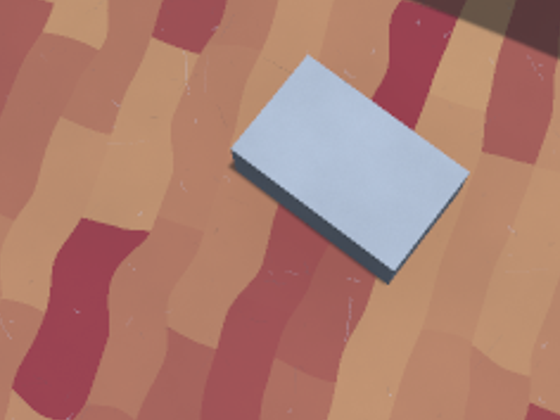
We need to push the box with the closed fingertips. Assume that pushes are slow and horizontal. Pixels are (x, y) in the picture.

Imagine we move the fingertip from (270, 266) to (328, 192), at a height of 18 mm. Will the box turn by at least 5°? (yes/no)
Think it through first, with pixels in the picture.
In the picture, it goes mostly up.
The center of mass is at (348, 171).
The push's line passes through the center of mass.
Pushing up, through the center of mass, slides it with almost no turn.
Answer: no
